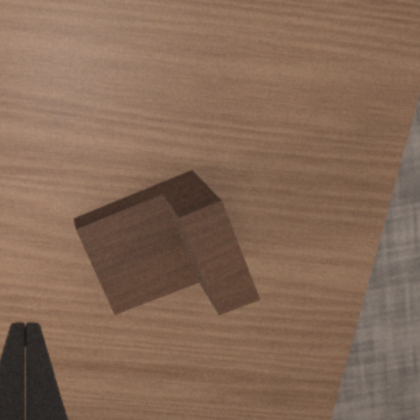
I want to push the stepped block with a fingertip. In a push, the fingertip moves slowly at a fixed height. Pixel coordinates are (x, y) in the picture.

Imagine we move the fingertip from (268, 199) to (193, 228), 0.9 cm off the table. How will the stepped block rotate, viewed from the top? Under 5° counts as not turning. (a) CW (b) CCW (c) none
c
